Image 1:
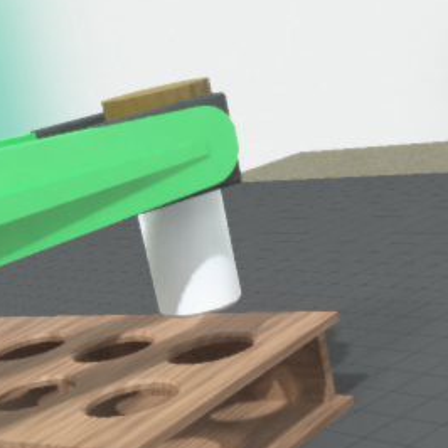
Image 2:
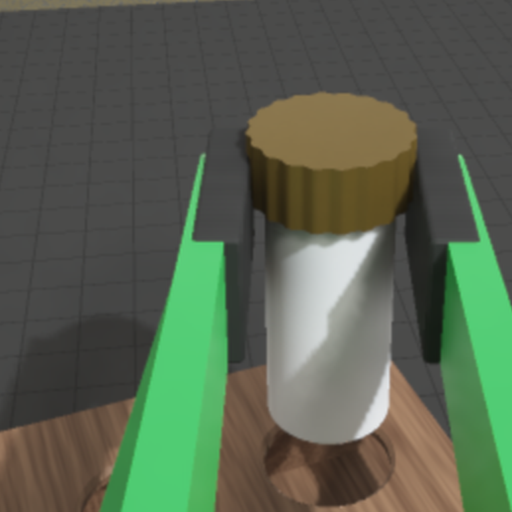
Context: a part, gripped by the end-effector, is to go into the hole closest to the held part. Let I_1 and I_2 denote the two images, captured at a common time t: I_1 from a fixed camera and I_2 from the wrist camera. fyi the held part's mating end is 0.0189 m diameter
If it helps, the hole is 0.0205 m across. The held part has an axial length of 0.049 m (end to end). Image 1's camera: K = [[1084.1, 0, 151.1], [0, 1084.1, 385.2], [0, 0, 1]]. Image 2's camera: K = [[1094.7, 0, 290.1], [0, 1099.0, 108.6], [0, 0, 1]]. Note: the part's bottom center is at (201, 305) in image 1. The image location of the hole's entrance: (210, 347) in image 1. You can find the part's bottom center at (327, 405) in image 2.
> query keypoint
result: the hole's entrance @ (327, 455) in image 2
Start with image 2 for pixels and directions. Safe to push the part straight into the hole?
Yes. It's lined up and straight, so guide it straight in.
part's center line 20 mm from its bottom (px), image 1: (182, 220)
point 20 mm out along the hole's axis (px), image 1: (192, 264)
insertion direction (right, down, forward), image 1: [0.22, 0.93, 0.30]
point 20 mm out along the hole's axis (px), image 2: (328, 355)
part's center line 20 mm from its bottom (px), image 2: (329, 300)
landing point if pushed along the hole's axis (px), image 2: (327, 455)
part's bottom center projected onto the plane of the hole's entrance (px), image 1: (210, 347)
